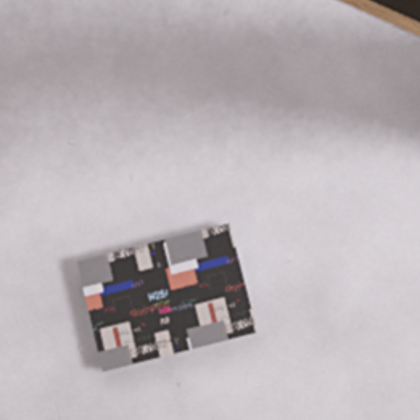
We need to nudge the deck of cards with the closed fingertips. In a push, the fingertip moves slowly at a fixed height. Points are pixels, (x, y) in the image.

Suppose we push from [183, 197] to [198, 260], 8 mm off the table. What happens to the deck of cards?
It slides, and turns clockwise by about 15° (seen from above).
